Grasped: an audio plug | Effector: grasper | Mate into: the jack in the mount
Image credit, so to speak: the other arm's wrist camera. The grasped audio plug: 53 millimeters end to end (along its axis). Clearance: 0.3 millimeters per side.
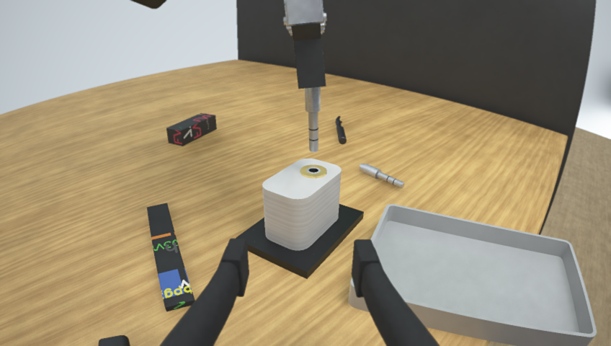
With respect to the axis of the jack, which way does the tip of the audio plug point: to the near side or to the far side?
Far side

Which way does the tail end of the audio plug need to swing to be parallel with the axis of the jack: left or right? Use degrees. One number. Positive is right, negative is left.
2

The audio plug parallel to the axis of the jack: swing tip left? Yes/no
Yes

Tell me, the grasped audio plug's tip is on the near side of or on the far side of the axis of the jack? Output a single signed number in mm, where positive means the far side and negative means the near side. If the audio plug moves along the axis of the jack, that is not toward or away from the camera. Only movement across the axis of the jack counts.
0
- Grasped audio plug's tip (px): (313, 150)
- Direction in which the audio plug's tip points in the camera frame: [0.03, 0.86, 0.51]
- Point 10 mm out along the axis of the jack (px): (313, 157)
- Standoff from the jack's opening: 15 mm
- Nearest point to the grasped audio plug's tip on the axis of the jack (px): (314, 151)
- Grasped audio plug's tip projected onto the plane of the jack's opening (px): (313, 170)
